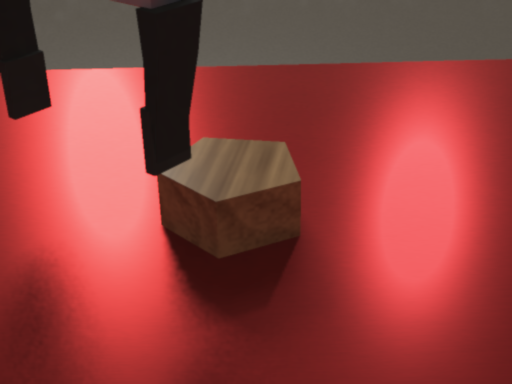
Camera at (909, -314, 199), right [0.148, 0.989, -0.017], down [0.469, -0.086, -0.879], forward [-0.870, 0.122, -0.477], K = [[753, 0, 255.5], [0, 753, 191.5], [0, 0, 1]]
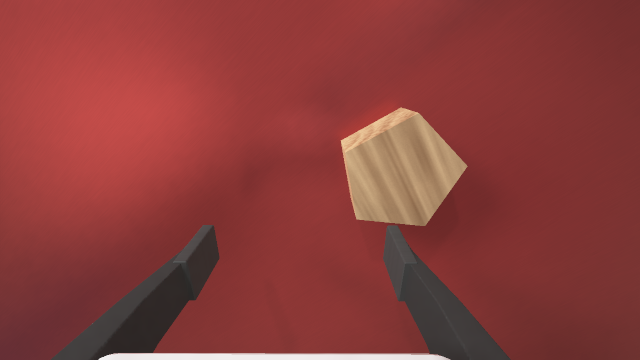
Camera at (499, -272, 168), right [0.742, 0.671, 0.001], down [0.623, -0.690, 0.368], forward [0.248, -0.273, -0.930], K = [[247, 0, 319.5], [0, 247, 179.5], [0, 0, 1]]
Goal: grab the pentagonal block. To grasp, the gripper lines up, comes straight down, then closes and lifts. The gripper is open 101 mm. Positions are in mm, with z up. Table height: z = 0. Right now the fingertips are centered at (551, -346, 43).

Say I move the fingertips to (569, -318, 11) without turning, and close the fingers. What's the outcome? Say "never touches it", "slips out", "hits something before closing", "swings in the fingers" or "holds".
hits something before closing

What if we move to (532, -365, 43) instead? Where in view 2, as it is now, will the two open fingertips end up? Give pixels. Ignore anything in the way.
(173, 243) and (340, 244)

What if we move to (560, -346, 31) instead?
(235, 237) and (388, 238)

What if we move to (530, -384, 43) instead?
(154, 260) and (316, 261)

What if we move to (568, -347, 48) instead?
(237, 263) and (405, 264)
